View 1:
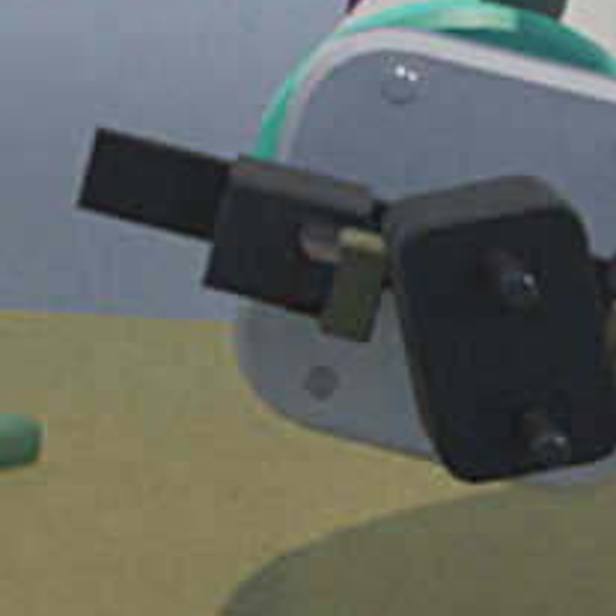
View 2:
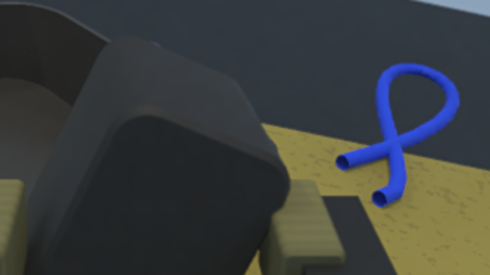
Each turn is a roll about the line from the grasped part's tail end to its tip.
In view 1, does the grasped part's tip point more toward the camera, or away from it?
Toward

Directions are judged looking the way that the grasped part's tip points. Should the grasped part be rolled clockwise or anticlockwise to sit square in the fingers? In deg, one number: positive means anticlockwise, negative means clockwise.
25.9

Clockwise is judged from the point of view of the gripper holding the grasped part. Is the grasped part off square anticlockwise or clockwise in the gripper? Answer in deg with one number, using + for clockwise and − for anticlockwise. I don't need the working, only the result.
25.9
